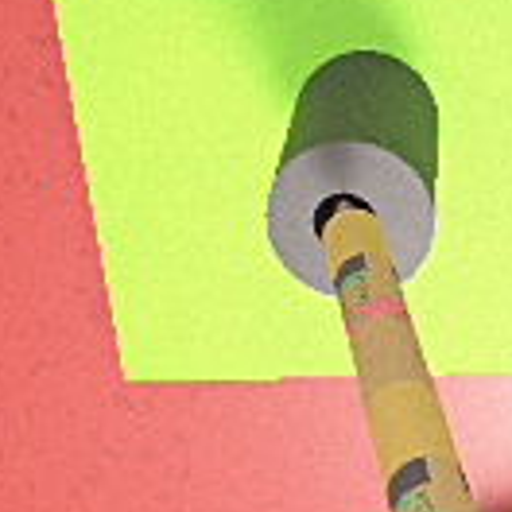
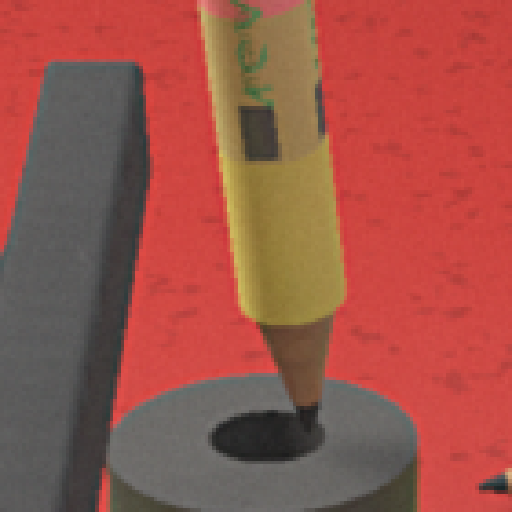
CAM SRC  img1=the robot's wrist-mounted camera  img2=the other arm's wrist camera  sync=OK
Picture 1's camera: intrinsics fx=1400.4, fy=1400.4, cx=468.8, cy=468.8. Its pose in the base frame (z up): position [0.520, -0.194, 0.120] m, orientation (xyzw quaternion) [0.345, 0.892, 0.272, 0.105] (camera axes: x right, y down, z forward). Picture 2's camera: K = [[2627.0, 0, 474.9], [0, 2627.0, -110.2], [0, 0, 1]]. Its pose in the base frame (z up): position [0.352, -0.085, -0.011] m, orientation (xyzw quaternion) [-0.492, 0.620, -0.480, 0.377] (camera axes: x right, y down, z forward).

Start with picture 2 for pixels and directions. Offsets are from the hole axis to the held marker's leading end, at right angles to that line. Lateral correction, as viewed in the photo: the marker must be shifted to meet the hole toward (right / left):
Left
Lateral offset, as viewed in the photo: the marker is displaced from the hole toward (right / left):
Right
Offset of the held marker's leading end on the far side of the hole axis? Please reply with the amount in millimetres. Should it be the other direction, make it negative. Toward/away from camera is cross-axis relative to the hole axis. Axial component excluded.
-3.0
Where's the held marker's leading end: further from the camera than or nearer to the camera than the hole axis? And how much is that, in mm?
Nearer, 3.0 mm
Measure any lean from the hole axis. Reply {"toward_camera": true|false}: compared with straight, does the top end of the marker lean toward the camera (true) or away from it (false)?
{"toward_camera": true}
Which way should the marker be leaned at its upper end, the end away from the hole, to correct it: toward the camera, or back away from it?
Back away from it
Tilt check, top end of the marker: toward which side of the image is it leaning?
Left
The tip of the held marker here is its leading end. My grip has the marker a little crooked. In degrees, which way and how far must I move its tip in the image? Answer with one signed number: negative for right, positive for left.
5.5°
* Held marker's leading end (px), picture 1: (342, 201)
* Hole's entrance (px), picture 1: (345, 222)
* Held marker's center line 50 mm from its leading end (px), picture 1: (375, 314)
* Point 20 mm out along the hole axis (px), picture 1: (337, 266)
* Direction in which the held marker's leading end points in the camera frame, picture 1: [-0.19, -0.54, 0.82]
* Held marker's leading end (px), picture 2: (310, 429)
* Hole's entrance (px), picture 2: (267, 436)
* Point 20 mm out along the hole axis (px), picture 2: (265, 268)
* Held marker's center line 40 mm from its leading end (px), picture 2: (269, 112)
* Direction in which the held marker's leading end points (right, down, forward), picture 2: [0.08, 0.91, 0.41]
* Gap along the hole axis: 2.1 mm
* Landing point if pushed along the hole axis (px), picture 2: (310, 447)
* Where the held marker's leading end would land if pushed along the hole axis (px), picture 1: (343, 197)
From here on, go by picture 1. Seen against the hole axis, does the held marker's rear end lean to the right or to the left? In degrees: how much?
Right, 10.4°
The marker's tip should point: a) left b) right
b
